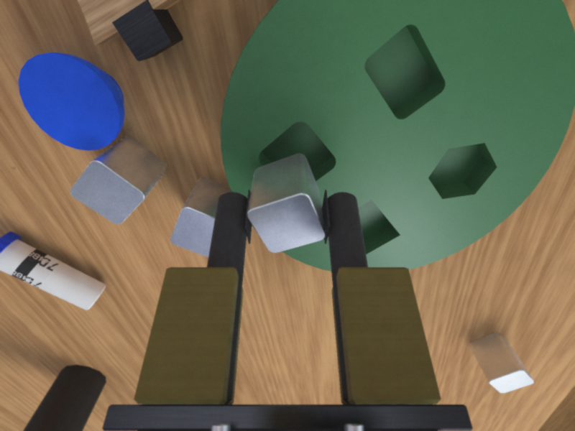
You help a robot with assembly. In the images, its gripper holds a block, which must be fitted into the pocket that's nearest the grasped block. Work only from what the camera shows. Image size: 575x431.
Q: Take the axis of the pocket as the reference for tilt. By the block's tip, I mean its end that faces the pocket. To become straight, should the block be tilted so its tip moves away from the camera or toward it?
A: It should be tilted so its tip moves away from the camera.

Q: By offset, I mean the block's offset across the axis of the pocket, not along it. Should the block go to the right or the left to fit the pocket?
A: It should go to the right.

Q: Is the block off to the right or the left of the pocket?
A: It's off to the left.

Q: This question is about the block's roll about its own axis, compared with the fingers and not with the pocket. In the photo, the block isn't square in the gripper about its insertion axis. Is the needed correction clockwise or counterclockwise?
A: Clockwise

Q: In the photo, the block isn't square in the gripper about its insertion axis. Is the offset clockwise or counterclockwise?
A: Counterclockwise

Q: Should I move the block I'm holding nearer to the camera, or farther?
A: I should move it nearer.

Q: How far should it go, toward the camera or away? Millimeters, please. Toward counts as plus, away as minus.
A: +9.7 mm

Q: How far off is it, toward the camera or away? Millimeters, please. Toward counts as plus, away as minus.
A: -9.7 mm

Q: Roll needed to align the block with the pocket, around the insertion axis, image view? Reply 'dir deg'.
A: ccw 19
